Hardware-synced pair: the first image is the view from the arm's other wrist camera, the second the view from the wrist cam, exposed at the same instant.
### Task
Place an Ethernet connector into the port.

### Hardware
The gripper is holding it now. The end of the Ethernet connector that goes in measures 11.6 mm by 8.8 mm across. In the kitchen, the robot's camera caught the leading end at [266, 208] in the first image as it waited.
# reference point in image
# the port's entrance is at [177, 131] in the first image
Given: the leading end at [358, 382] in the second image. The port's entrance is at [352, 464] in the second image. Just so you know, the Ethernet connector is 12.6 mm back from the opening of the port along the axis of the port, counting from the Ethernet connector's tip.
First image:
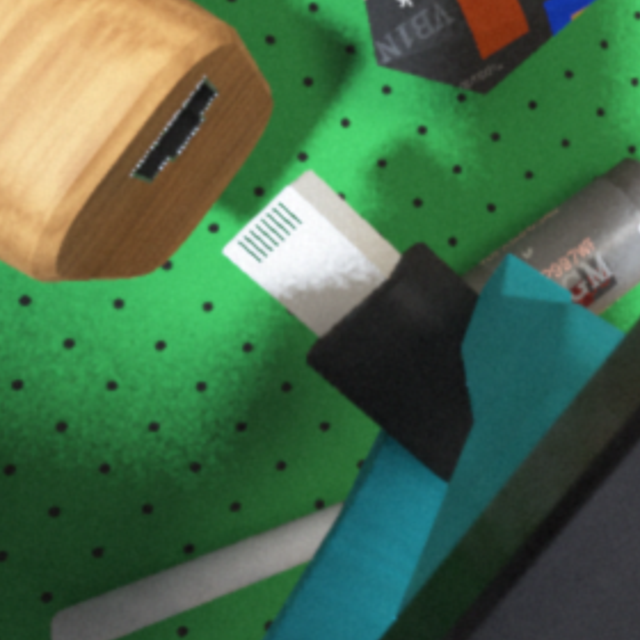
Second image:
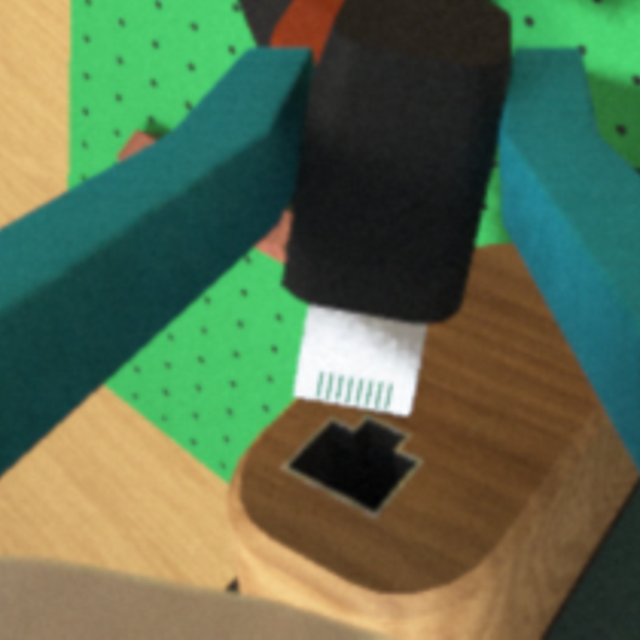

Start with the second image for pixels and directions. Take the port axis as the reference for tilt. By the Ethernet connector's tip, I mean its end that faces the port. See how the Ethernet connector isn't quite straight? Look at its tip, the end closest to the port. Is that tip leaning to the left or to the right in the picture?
Left
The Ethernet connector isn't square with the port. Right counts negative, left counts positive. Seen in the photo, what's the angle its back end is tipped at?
-12°
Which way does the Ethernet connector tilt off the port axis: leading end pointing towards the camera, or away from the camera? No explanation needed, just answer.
away
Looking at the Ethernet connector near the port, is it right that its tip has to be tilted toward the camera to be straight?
Yes
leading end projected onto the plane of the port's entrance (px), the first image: [165, 147]
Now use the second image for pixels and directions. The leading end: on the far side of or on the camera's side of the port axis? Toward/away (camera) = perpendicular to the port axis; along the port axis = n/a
camera's side
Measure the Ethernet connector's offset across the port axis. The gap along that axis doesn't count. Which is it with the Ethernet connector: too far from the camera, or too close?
Too close to the camera, 1.6 mm.
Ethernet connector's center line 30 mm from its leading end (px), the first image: [452, 379]
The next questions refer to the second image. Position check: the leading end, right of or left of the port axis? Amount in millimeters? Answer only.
right, 1.5 mm
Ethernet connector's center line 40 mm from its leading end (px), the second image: [420, 49]
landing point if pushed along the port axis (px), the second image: [367, 473]
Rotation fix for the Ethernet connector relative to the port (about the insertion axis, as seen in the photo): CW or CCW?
CW
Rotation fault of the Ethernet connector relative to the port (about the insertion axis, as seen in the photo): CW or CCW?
CCW
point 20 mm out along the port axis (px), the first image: [334, 228]
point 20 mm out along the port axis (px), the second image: [336, 317]
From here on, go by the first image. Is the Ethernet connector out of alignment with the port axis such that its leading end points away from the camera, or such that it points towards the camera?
towards
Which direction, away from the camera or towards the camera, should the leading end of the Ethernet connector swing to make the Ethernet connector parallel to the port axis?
away
